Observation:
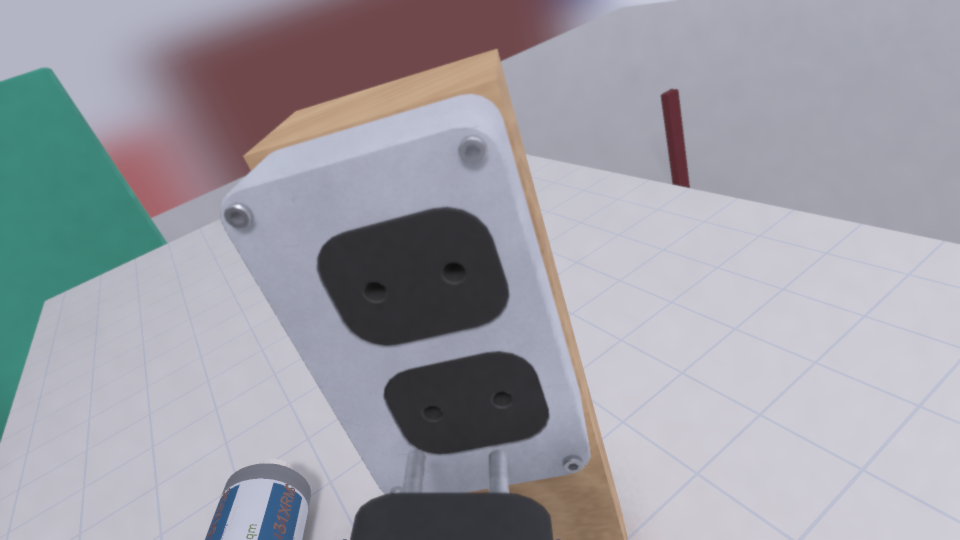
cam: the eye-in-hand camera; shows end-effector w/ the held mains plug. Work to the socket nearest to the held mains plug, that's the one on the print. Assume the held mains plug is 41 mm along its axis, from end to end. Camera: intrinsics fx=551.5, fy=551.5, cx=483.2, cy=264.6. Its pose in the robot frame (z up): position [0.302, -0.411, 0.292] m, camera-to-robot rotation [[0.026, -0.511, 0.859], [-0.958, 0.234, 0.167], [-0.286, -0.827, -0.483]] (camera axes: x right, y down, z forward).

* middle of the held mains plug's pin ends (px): [457, 454]
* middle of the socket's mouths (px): [467, 407]
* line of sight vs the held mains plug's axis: 50°
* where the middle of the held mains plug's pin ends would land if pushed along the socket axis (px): [461, 403]
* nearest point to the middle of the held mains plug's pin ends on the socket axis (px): [463, 458]
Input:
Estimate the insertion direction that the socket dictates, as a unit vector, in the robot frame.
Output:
[1.00, 0.00, 0.00]
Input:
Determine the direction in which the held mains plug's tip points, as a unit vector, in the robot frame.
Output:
[1.00, 0.02, 0.02]
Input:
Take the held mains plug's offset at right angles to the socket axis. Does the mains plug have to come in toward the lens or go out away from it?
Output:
out
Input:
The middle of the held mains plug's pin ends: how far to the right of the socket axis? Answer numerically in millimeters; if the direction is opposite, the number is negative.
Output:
-2
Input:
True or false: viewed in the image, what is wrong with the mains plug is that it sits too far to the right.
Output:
False
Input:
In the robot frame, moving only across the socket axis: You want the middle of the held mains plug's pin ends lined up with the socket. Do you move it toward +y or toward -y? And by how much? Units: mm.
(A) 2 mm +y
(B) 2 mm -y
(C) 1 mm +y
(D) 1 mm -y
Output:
D
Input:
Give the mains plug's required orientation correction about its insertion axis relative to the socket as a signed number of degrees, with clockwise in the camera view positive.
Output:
-17°
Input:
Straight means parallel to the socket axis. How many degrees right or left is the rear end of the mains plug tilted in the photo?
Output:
2° right.
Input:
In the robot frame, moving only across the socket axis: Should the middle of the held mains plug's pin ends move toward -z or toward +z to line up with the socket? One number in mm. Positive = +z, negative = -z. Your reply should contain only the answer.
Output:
-2
